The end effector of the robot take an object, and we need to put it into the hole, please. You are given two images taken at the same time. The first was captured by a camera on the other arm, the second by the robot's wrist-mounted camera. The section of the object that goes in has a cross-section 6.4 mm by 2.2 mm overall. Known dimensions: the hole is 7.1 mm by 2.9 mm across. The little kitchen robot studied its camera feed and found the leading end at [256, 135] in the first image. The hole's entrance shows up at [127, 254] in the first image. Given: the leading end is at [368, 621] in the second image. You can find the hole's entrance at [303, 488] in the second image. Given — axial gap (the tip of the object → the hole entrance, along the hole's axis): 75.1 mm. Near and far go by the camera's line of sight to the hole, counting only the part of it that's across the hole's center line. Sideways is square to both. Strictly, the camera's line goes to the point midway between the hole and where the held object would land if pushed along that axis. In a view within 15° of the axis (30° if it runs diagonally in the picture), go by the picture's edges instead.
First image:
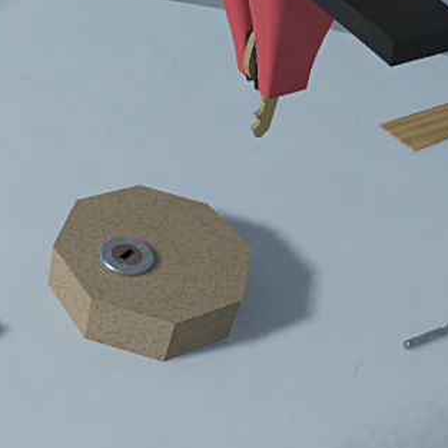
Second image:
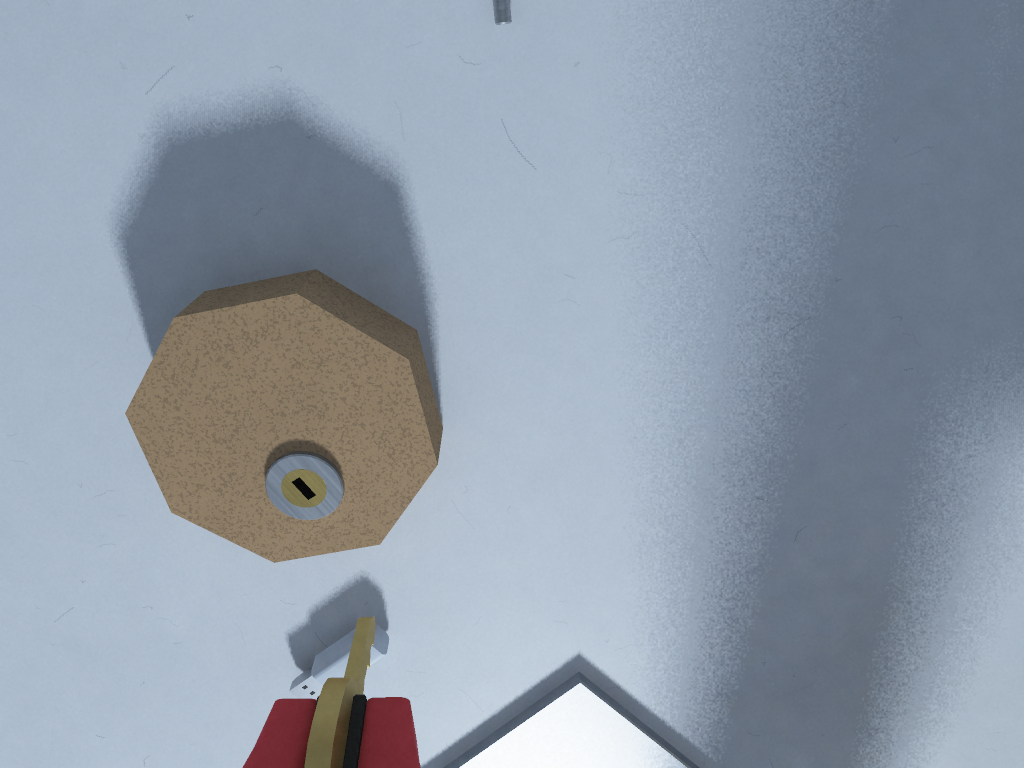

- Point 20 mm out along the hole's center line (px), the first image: [135, 214]
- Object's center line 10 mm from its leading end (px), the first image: [264, 108]
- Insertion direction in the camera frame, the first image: [-0.10, 0.75, 0.65]
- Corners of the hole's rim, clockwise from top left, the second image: [291, 481], [299, 476], [316, 495], [308, 500]
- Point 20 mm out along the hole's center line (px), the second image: [285, 531]
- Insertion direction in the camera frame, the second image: [-0.01, -0.43, 0.90]
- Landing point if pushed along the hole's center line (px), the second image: [413, 422]
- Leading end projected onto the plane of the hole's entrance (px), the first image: [204, 303]

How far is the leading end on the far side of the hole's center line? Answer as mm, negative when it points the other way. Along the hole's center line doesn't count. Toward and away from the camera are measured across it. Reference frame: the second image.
-30.0

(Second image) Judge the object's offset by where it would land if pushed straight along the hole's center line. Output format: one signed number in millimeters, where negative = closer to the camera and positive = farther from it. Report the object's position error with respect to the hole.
-30.0

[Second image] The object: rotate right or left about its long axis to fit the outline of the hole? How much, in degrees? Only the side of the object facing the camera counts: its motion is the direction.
33° left

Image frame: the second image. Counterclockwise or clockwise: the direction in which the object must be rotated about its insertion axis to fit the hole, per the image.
counterclockwise

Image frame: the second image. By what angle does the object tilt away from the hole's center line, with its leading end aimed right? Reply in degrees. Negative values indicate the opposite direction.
0

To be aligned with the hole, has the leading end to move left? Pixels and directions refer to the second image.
Yes

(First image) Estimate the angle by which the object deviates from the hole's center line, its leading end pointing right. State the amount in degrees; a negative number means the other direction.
0

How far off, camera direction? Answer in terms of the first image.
15.7 mm too close to the camera.

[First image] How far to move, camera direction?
15.7 mm away from the camera.
